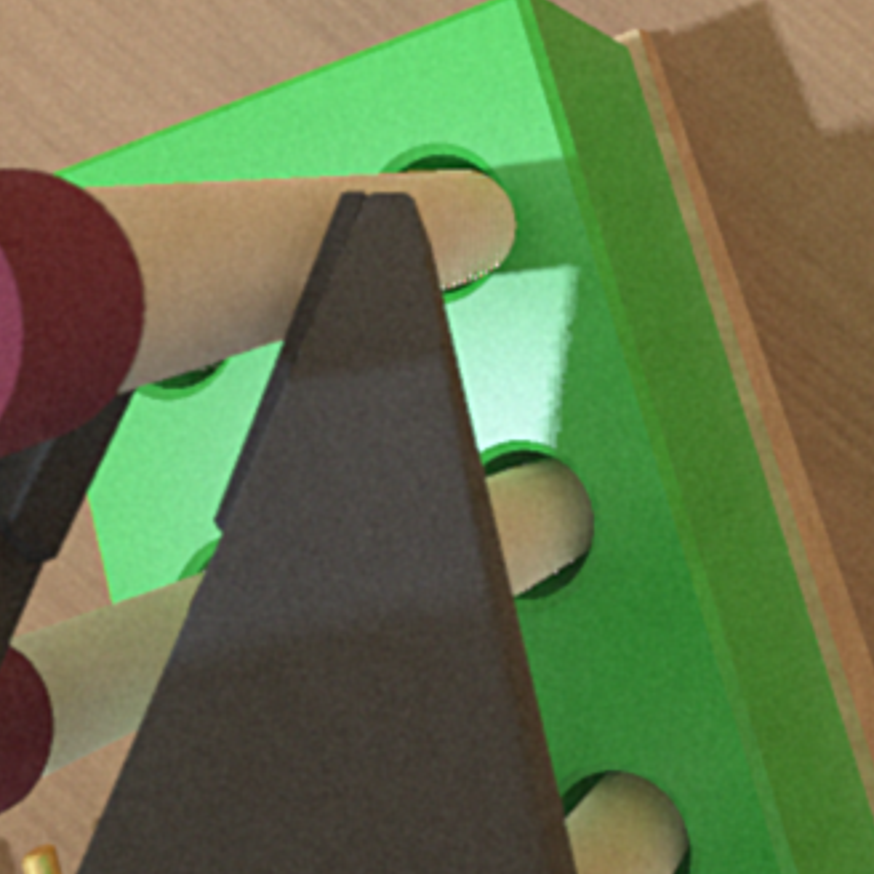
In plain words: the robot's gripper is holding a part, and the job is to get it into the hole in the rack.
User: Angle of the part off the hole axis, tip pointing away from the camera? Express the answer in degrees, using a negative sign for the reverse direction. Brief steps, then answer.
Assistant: Tip at (464, 224)
50 mm back along its center line: (213, 269)
If it were straight, that would be at (129, 188)
The difference has a component of 89.0 px closer to the camera
At about 13.9 px/mm, that's 89.0 / 13.9 = 6.4 mm
Its tail end leans asin(6.4 / 50) = 7° that way, so its tip points farther from the camera
So: 7
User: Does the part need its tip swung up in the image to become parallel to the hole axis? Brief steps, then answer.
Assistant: Tip at (464, 224)
50 mm back along its center line: (213, 269)
If it were straight, that would be at (129, 188)
The difference has a component of 71.7 px down in the image
At about 15.85 px/mm, that's 71.7 / 15.85 = 4.5 mm
Its tail end leans asin(4.5 / 50) = 5° that way, so its tip points up in the image
So: no
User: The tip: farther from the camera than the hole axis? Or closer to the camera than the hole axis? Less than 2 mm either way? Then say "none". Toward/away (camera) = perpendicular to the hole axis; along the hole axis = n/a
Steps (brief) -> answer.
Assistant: Tip at (464, 224), hole at (434, 223)
Gap along the axis ≈ 2.5 mm
Pushed straight in, it lands at (474, 225)
Its miss has a component of 39.9 px closer to the camera
Scale that way ≈ 8.93 px/mm
Offset = 39.9 / 8.93 = 4.5 mm
So: closer
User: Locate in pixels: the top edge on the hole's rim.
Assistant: (443, 153)
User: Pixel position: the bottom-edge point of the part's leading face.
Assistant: (459, 273)
